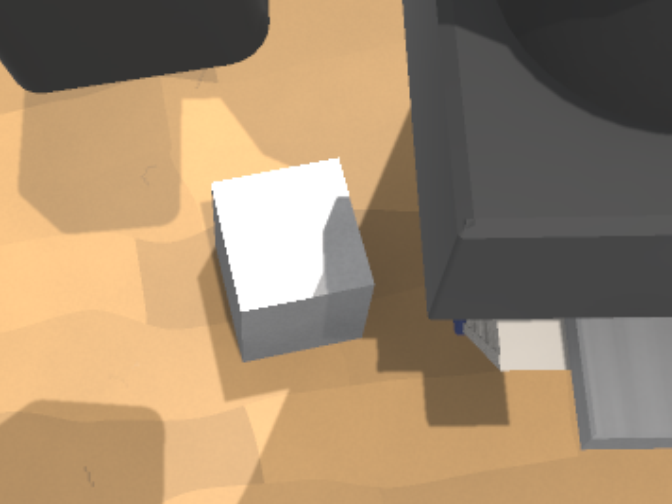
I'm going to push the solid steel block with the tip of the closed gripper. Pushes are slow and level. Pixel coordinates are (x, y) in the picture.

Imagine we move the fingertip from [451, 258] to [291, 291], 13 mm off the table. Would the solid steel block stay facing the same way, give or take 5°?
No
